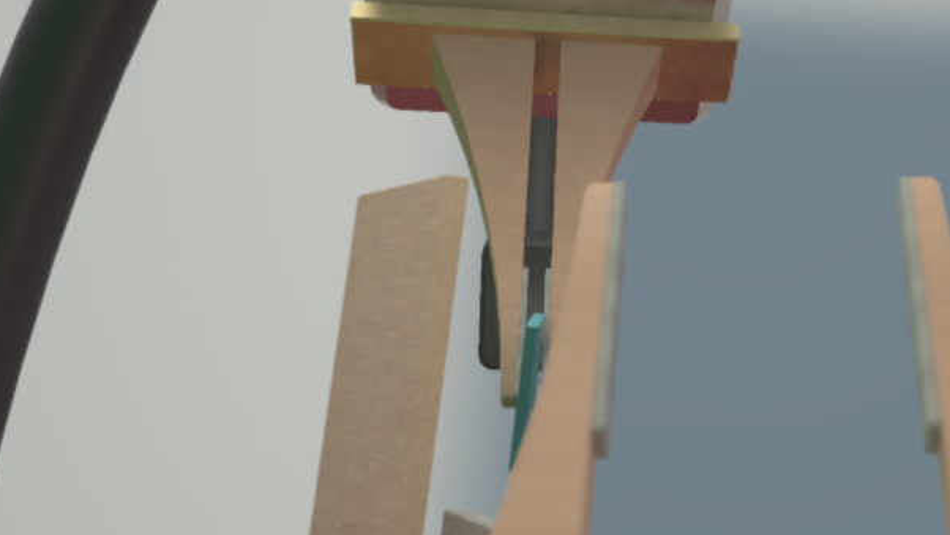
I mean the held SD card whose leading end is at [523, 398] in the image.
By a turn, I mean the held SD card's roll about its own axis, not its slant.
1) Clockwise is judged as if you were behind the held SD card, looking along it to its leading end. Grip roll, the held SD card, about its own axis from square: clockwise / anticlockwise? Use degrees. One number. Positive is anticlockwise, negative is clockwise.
4
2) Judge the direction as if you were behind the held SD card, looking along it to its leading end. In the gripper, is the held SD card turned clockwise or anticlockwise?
anticlockwise
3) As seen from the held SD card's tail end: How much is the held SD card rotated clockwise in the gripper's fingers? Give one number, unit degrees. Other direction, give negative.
-4
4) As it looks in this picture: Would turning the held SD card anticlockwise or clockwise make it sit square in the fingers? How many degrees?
4 deg anticlockwise
